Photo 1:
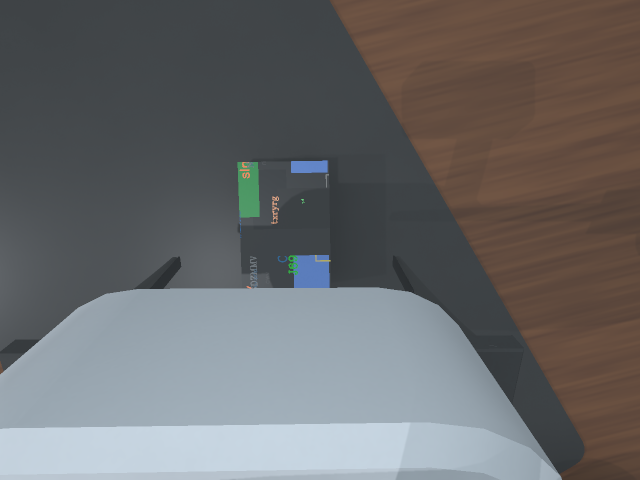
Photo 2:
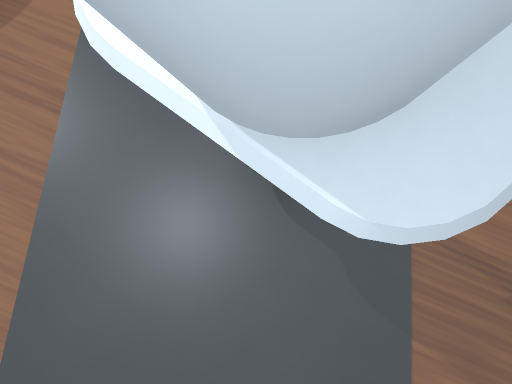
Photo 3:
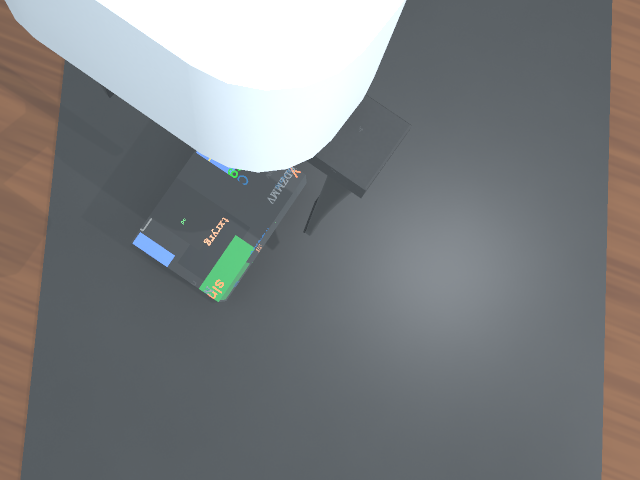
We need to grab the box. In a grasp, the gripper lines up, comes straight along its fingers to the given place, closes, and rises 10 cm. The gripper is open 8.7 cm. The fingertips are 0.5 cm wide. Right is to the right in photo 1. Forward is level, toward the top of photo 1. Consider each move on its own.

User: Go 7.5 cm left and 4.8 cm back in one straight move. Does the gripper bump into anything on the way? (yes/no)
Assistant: no

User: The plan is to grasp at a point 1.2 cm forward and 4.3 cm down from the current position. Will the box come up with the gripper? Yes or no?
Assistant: Yes

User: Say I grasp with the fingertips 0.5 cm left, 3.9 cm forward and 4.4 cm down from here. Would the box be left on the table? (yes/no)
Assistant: no
